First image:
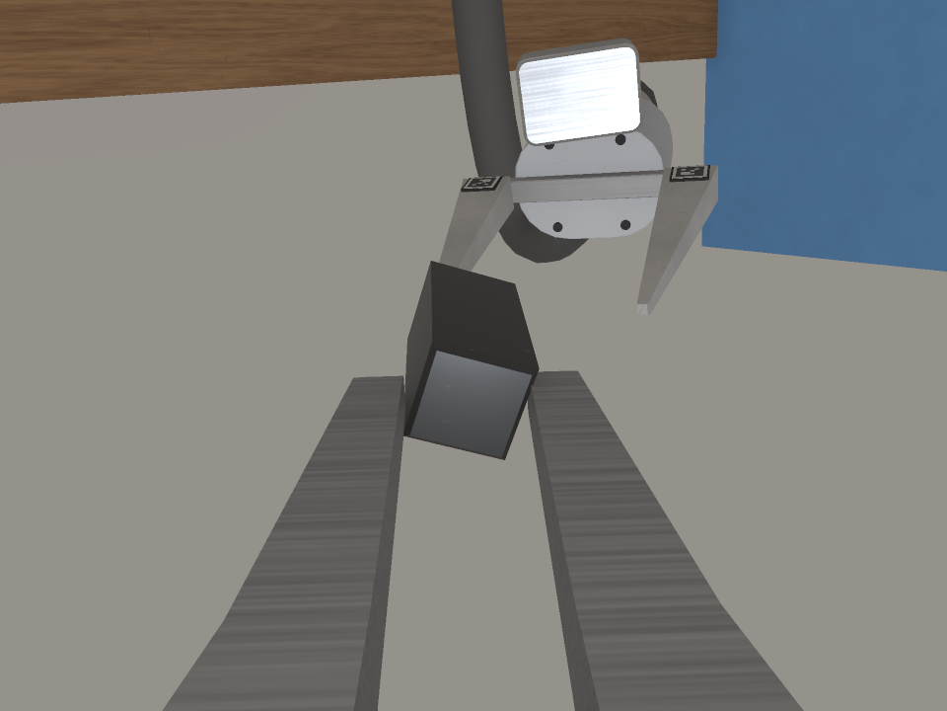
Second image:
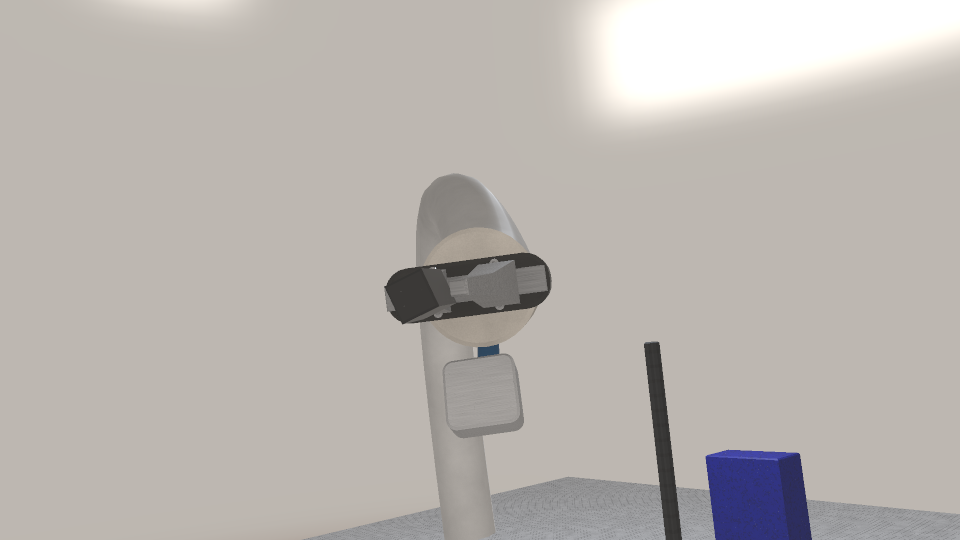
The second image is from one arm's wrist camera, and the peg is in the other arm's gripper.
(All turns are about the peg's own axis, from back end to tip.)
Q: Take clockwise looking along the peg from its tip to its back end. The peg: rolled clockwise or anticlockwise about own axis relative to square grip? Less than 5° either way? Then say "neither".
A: anticlockwise
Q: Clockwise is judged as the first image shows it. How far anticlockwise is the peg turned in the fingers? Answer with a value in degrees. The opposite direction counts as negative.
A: -18
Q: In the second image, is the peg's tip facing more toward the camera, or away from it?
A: toward
